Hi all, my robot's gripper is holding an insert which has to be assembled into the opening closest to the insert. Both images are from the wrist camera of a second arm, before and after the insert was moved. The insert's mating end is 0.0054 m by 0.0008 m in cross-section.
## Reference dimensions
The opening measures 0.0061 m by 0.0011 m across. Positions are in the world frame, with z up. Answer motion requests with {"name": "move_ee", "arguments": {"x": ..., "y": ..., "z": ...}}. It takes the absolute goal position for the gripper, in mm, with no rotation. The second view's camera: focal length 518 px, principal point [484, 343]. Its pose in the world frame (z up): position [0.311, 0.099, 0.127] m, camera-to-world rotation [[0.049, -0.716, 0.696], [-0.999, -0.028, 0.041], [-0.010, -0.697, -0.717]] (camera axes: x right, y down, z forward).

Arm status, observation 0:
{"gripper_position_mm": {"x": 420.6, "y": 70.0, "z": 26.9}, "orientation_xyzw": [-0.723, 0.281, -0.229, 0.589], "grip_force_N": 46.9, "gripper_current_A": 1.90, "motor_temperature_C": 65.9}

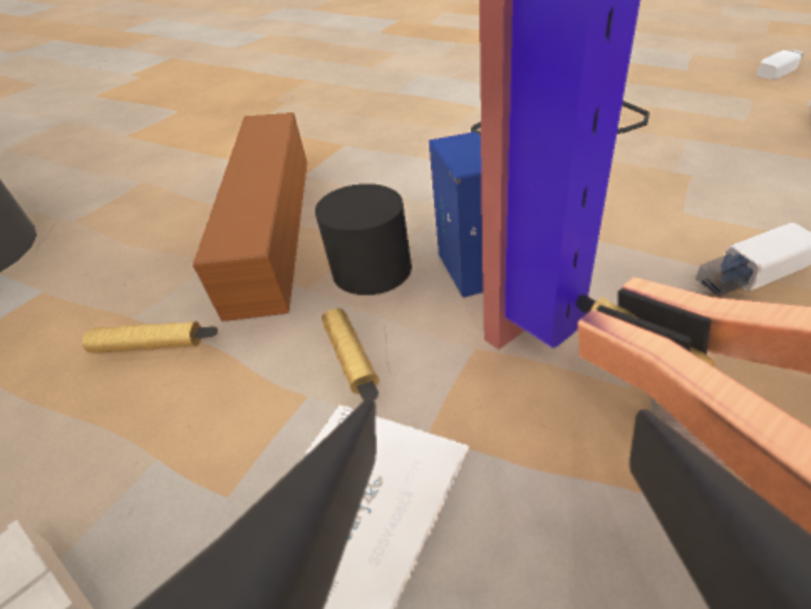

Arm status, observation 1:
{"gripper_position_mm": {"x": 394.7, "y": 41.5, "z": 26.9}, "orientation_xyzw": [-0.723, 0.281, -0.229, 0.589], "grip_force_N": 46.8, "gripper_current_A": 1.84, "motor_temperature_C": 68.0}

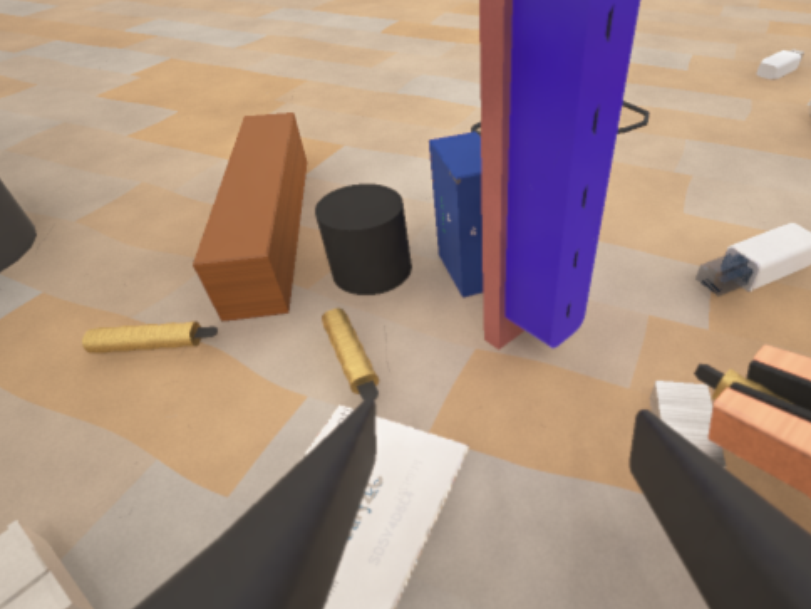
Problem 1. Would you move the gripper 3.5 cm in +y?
{"name": "move_ee", "arguments": {"x": 394.7, "y": 76.5, "z": 26.9}}
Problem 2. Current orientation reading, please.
[-0.723, 0.281, -0.229, 0.589]
